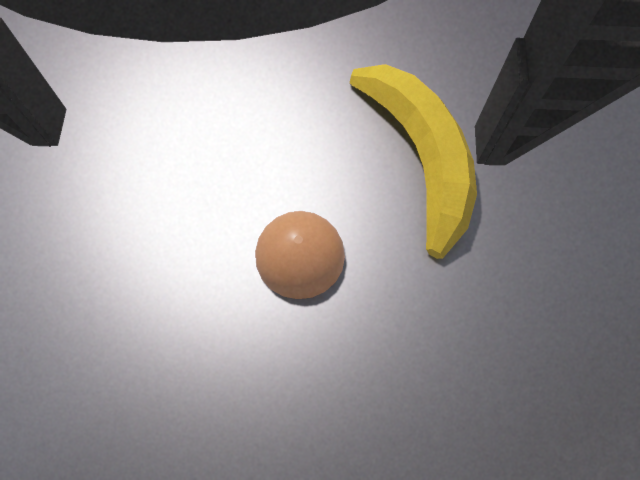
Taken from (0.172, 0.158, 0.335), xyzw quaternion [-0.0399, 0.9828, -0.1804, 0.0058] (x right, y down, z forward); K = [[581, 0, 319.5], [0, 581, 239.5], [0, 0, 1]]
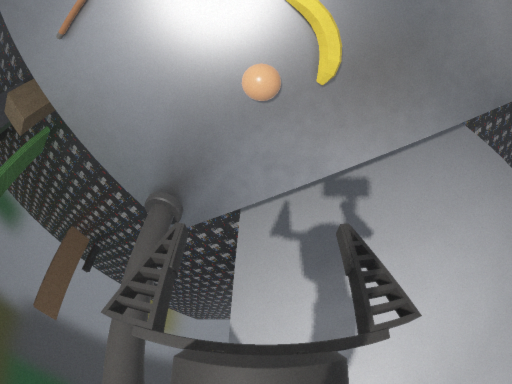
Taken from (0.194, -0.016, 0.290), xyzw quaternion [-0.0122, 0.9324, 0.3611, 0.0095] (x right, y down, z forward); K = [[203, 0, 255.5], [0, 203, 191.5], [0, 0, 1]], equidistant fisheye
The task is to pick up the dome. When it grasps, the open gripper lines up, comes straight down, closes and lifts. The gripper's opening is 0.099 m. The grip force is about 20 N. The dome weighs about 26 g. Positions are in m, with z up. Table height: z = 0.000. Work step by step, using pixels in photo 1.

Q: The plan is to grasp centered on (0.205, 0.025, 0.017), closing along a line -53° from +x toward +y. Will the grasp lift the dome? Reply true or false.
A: Open fingertips: (240, 153) and (325, 284)
Their height above the table: 0.017 m
Way in: clear.
The fingers overlap it by 0.010 m from their tips.
They meet a corner or a slope.
That's too steep for friction to hold.
Answer: false
